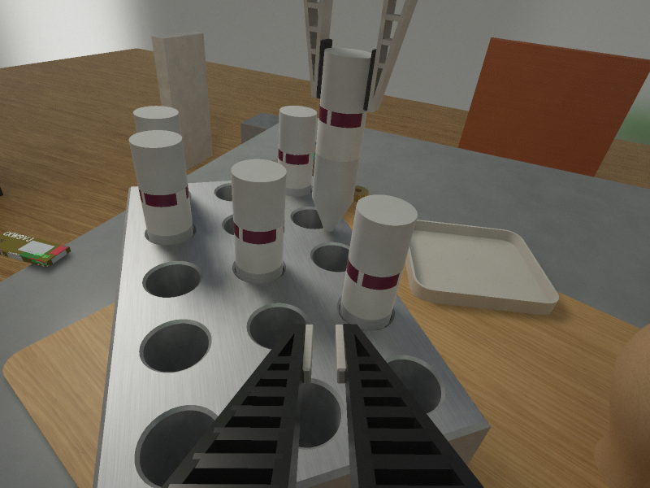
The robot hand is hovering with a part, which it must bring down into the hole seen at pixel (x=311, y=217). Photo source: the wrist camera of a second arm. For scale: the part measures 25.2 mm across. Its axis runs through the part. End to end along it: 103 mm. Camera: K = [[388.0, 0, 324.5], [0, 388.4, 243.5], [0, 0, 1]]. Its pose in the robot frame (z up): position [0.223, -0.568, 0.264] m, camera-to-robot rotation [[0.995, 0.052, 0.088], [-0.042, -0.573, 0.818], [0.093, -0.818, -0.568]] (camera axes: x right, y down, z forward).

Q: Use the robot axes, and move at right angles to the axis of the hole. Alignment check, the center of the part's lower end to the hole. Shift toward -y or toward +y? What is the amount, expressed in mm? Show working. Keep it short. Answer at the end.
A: Move to the right ≈ -11.7 mm, along [1.00, -0.09, 0.00]
Move further from the camera ≈ 12.4 mm, along [0.09, 1.00, 0.00]
y: -11.7 × -0.09 + 12.4 × 1.0 = 13.5 mm
=> 13.5 mm +y

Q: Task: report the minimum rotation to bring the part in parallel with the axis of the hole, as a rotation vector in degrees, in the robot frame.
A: [0, 0, 0]

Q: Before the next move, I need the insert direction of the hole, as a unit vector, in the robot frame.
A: [0.00, 0.00, -1.00]

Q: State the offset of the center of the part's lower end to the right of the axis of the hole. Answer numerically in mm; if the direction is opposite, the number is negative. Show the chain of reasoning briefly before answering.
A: Tip at (328,228), hole at (311,217)
Gap along the axis ≈ 0.2 mm
Pushed straight in, it lands at (328,229)
Its miss has a component of 17.9 px to the right
Scale that way ≈ 1.53 px/mm
Offset = 17.9 / 1.53 = 11.7 mm
=> 11.7

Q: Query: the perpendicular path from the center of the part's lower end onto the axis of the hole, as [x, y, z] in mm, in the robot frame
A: [-10.6, 13.4, 0.0]

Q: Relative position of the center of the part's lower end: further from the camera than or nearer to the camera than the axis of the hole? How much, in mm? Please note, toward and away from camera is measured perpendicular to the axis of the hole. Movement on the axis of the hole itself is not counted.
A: 12.4 mm nearer

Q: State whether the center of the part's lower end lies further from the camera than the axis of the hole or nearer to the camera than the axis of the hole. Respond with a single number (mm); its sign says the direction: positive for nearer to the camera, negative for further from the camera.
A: 12.4

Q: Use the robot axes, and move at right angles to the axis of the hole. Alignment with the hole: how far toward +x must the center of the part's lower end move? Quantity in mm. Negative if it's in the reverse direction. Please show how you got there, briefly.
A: Move to the right ≈ -11.7 mm, along [1.00, -0.09, 0.00]
Move further from the camera ≈ 12.4 mm, along [0.09, 1.00, 0.00]
x: -11.7 × 1.0 + 12.4 × 0.09 = -10.6 mm
=> -10.6

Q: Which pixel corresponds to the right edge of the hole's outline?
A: (331,219)

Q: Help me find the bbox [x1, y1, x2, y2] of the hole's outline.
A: [292, 207, 331, 227]

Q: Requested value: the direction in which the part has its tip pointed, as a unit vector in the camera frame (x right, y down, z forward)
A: [-0.10, 0.82, 0.57]

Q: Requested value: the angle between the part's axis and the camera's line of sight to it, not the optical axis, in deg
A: 57

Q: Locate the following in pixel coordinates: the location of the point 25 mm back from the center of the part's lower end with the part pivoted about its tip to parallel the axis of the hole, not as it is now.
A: (332,194)
